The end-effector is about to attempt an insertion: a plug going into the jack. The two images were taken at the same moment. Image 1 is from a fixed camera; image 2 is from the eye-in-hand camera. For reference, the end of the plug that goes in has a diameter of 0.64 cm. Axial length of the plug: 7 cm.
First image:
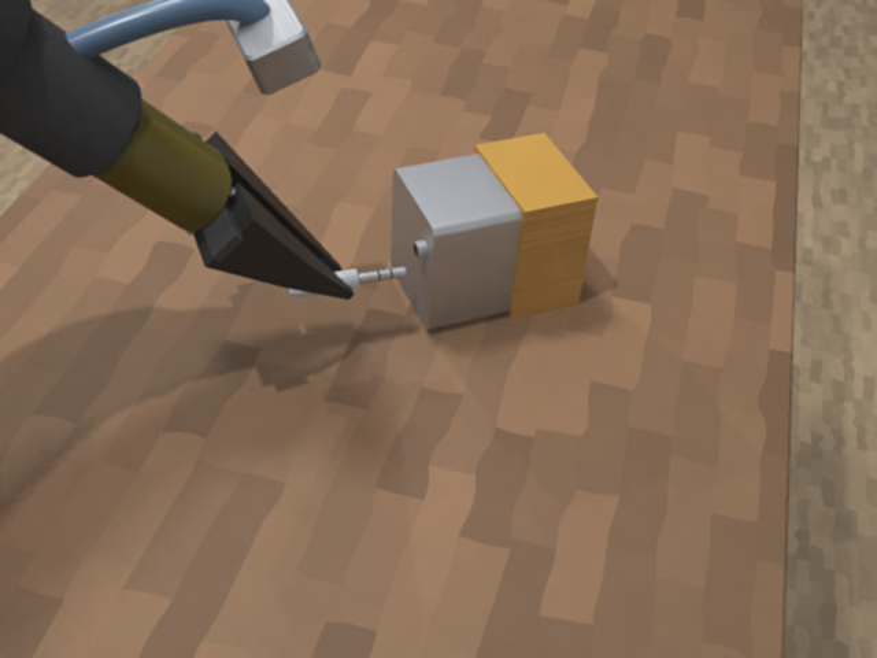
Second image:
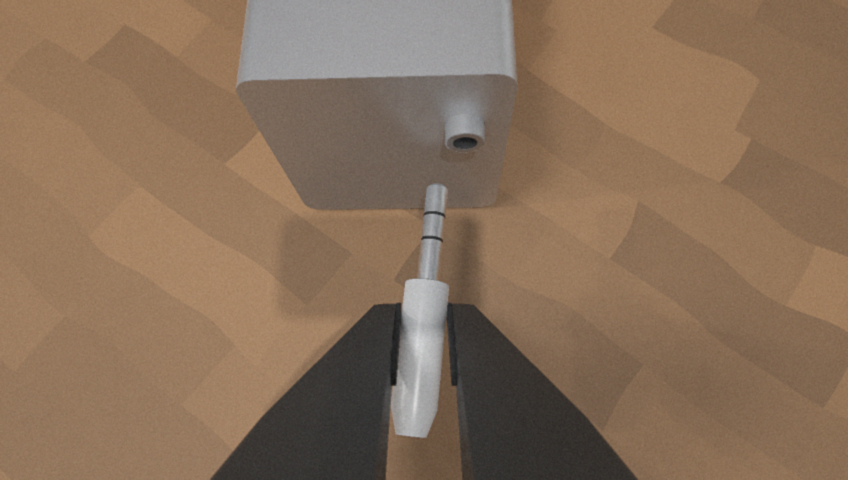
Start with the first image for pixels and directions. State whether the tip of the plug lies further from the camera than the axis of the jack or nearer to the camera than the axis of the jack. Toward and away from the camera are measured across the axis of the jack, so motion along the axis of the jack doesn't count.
Further

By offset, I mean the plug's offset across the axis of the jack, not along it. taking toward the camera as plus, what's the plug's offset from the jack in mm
-19.7 mm

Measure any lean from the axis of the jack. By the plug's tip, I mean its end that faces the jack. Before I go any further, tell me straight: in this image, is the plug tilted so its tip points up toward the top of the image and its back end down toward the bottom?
No

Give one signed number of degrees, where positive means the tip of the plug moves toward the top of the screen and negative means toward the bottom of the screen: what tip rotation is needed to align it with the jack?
3

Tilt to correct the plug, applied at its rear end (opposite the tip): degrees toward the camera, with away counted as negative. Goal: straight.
6°

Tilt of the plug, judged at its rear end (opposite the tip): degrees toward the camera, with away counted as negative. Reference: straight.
-6°
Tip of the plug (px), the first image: [406, 271]
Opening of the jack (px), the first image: [415, 250]
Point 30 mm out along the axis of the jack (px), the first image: [367, 260]
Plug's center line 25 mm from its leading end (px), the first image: [365, 277]
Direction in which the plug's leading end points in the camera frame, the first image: [0.96, -0.16, 0.22]
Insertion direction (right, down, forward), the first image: [0.93, -0.21, 0.30]
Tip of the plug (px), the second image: [437, 186]
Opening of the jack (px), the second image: [465, 143]
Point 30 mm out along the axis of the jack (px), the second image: [468, 251]
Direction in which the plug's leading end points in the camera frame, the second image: [0.11, -0.95, 0.31]
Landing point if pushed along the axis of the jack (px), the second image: [437, 178]
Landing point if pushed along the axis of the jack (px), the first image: [410, 270]
